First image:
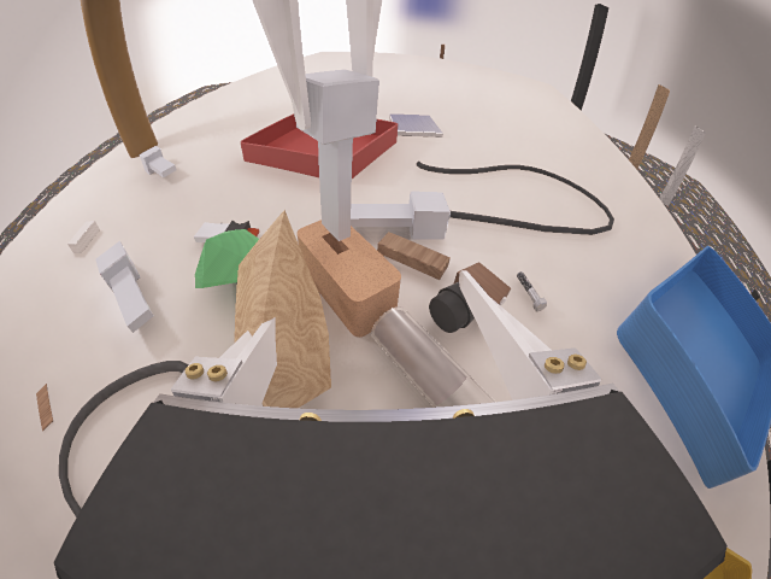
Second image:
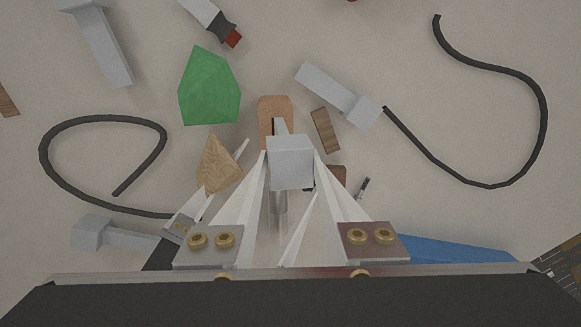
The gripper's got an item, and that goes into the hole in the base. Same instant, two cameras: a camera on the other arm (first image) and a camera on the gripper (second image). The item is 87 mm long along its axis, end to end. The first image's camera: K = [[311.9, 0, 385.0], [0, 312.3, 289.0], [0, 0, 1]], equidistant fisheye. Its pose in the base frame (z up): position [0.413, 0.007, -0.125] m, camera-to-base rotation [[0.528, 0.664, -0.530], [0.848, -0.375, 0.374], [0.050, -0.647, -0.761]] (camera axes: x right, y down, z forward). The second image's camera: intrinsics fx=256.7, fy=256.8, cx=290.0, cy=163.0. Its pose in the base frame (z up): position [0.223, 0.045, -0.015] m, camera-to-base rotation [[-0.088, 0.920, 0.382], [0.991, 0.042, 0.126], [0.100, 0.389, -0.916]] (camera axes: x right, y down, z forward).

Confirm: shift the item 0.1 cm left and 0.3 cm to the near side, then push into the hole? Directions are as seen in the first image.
Not yet. Tilt the item's rear end 2 deg left, pivoting on its leading end. Then make that move, and push it straight in.

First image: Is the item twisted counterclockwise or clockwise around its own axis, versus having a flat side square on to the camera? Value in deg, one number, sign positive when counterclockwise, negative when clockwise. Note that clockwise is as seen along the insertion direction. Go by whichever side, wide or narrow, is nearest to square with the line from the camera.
30
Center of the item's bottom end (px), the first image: (335,229)
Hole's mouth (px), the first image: (335,242)
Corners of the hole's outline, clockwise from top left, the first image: (321,236), (332,231), (349,249), (337,254)
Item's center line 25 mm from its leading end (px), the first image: (334,193)
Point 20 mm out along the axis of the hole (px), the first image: (332,214)
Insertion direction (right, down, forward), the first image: [-0.05, 0.65, 0.76]
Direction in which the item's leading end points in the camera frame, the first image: [-0.09, 0.64, 0.76]
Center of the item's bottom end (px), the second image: (278,127)
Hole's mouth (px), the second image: (275,128)
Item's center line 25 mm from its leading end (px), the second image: (281,136)
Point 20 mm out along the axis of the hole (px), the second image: (277,134)
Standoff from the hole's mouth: 0.7 cm
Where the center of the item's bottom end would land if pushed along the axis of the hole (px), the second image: (278,125)
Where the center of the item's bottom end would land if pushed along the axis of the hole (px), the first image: (336,239)

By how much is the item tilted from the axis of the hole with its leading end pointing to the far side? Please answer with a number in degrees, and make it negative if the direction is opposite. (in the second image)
-2
